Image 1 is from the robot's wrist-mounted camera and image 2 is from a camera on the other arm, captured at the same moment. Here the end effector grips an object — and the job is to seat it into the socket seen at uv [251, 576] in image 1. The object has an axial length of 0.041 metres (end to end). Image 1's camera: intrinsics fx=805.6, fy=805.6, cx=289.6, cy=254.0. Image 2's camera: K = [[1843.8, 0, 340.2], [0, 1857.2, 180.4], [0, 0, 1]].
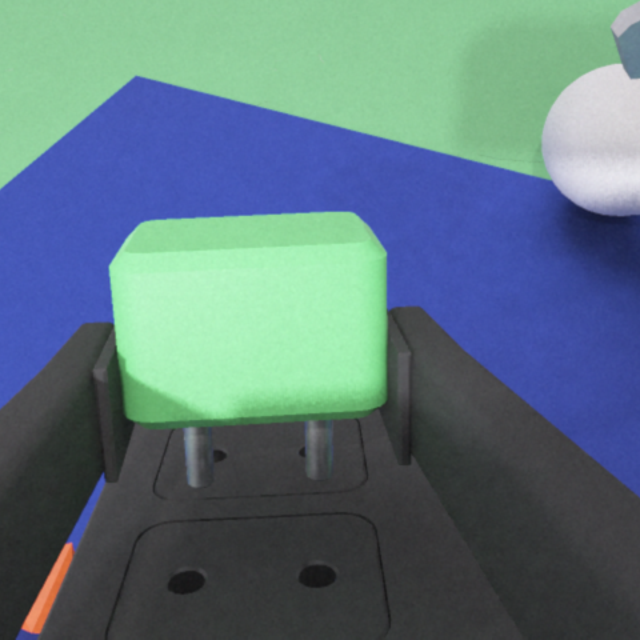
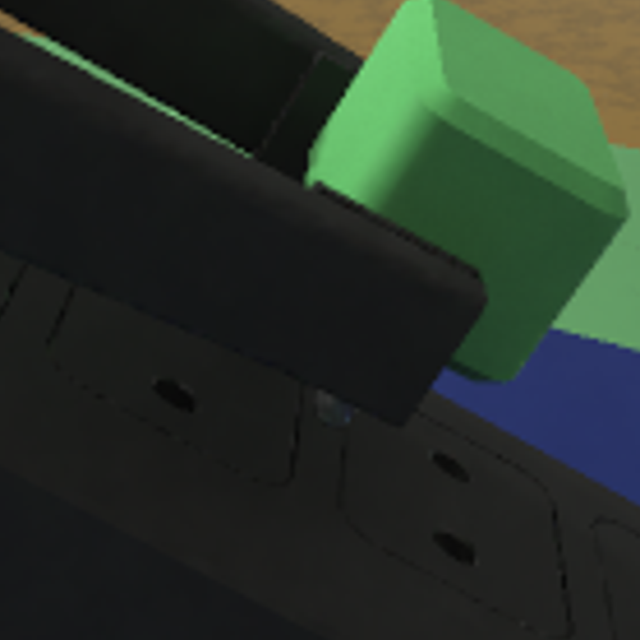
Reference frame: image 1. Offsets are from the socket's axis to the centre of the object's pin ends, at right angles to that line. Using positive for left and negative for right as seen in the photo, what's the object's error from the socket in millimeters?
-2.6 mm

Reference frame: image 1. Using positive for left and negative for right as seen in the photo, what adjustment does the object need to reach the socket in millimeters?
+2.6 mm

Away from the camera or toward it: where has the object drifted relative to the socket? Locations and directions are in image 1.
Away from it

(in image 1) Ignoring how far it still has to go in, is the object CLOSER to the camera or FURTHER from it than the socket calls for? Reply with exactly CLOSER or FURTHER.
FURTHER

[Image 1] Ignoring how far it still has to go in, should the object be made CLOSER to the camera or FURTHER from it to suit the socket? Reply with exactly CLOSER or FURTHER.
CLOSER

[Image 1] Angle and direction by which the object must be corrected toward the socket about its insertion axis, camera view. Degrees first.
3° clockwise

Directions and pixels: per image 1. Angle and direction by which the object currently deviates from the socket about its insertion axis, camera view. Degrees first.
3° counterclockwise

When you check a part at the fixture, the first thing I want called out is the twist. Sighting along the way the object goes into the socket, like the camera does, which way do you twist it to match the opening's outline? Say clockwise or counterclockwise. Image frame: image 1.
clockwise

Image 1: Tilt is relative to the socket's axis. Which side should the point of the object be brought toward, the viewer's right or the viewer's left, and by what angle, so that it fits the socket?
The viewer's right, 2°

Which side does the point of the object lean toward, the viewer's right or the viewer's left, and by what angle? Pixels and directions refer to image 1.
The viewer's left, 2°

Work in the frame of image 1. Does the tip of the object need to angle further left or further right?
Further right
